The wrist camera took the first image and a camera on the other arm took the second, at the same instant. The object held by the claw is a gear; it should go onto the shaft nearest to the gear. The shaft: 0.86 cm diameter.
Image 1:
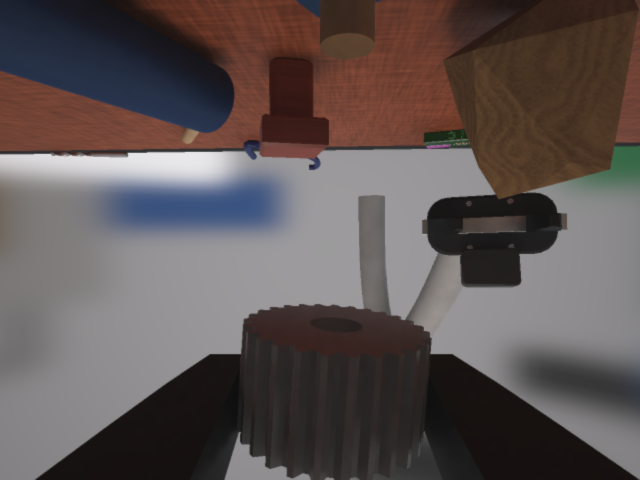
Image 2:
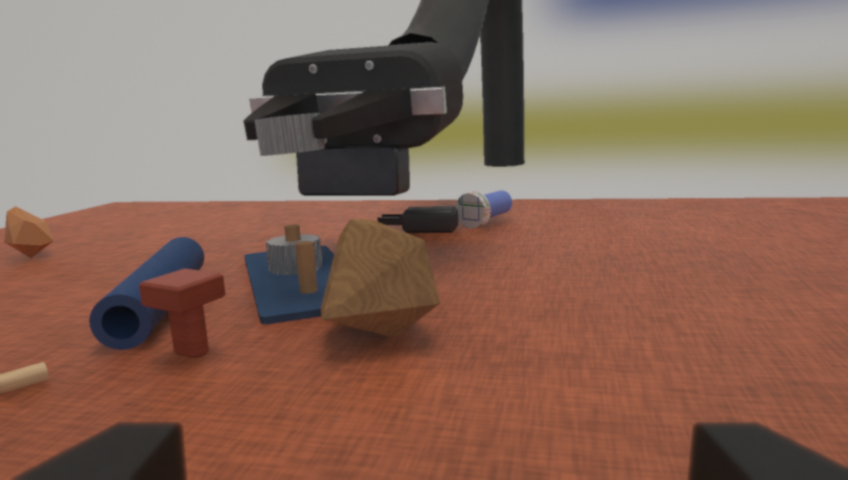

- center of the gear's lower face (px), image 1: (336, 324)
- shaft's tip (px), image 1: (347, 47)
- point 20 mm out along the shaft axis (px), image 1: (346, 175)
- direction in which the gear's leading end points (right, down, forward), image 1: [0.07, -1.00, -0.05]
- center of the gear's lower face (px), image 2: (292, 152)
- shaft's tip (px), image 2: (304, 242)
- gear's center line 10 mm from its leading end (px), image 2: (289, 130)
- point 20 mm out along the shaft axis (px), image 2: (300, 202)
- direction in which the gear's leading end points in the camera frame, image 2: [0.11, 0.97, 0.20]
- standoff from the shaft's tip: 44.1 mm
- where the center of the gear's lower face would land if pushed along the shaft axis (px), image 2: (301, 243)
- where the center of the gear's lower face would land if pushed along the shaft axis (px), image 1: (336, 48)
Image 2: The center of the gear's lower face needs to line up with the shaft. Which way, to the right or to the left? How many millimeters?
1.6 mm right
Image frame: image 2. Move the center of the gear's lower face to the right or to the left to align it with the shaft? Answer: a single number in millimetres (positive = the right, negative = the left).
1.6
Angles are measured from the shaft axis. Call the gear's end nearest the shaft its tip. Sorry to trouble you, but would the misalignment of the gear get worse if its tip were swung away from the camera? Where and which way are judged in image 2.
No
